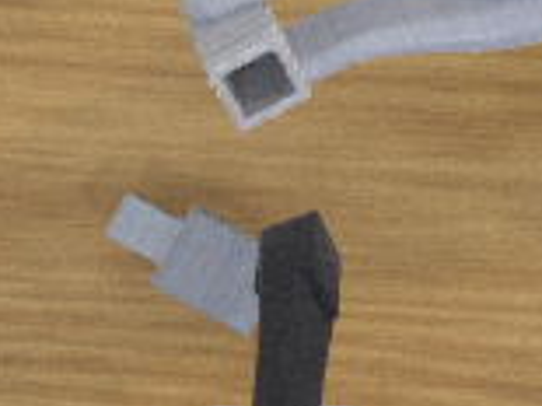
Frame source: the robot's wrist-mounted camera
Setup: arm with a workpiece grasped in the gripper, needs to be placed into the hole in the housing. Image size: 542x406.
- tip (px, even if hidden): [301, 242]
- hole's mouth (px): [260, 86]
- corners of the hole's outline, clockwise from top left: [221, 78], [274, 51], [298, 93], [247, 120]
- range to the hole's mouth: 20.5 cm
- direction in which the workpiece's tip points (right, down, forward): [-0.04, -0.53, 0.85]
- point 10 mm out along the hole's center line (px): [276, 123]
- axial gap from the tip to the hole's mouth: 31 mm
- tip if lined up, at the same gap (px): [314, 211]
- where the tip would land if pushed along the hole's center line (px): [250, 115]

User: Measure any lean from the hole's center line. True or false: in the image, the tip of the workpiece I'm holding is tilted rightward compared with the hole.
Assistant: True

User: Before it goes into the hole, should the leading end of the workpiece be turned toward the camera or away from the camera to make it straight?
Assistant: toward

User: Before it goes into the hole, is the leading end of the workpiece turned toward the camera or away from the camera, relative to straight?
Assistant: away

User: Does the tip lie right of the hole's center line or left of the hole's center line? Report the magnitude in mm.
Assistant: 3 mm left

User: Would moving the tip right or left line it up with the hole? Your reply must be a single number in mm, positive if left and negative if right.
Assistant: -3

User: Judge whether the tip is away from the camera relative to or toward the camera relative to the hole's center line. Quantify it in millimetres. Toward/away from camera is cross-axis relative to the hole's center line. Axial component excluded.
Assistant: 4 mm away
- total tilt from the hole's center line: 19.4°
